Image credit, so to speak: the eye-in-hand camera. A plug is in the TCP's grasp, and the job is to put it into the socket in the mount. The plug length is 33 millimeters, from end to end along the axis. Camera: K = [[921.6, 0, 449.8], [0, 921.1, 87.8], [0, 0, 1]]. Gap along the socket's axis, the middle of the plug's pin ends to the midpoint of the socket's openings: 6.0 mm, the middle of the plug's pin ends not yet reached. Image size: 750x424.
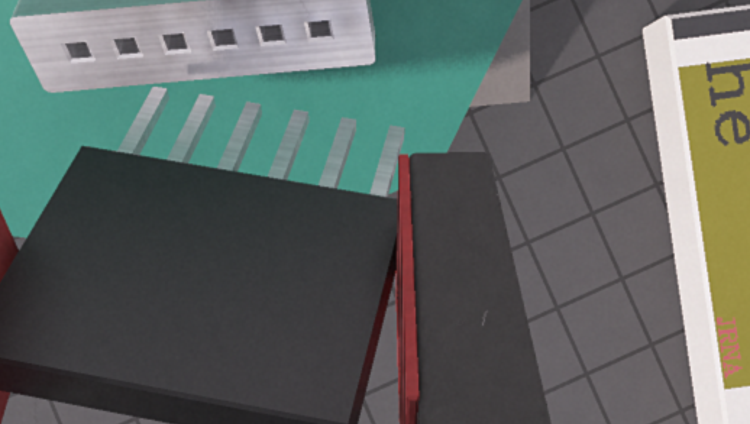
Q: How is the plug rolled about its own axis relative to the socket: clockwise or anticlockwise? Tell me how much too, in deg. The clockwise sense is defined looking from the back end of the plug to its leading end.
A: clockwise, 6.6°
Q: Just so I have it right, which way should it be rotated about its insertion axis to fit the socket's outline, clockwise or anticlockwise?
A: Anticlockwise
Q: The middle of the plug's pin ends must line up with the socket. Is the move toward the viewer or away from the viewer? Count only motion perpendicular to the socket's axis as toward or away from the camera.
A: toward
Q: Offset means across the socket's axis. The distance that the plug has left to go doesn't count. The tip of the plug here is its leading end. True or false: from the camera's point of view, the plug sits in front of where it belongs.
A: False
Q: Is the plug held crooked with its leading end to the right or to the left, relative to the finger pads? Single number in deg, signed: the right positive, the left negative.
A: 13.3
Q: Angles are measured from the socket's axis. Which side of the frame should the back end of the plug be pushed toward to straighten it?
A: Right
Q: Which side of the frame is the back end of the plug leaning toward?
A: Left
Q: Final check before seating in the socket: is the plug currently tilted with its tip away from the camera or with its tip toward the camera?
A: It is tilted with its tip 4.9° toward the camera.
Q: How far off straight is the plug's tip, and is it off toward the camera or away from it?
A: 4.9°, toward the camera
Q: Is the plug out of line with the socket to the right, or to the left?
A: right
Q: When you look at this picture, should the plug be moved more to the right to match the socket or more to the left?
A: left
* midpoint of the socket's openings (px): (198, 41)
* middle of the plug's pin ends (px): (278, 111)
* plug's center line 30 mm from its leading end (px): (169, 375)
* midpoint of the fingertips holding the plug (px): (207, 228)
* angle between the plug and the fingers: 13.5°
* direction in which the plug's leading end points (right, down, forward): [0.17, -0.70, 0.69]
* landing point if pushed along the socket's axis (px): (281, 72)
